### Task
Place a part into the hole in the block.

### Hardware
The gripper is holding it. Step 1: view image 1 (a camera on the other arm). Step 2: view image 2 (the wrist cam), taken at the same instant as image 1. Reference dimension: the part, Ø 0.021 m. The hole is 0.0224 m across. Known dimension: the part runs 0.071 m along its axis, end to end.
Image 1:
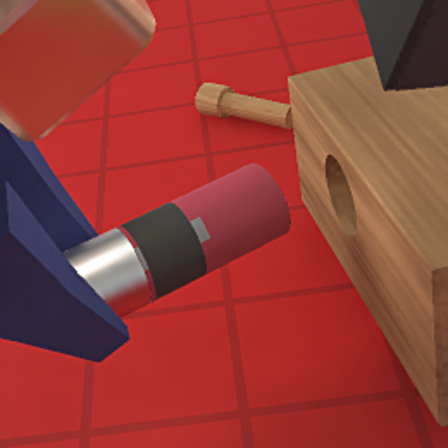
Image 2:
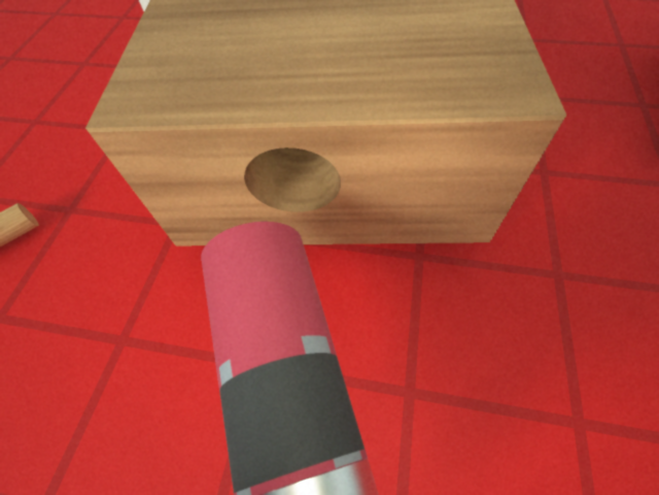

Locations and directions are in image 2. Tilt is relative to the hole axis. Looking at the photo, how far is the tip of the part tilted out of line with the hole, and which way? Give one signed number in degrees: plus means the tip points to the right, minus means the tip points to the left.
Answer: -17.1°
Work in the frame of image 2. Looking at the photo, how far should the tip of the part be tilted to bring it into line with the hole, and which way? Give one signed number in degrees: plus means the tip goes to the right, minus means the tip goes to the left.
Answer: 17.1°
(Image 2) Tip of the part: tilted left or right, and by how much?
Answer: Left by 17.1°
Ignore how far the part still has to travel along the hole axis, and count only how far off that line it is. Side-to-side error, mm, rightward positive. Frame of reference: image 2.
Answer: -7.0 mm
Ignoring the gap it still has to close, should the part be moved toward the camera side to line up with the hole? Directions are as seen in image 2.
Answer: Yes
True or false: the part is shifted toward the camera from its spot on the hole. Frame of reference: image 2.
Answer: False
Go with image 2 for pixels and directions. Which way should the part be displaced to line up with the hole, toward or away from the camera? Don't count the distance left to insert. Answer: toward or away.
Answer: toward
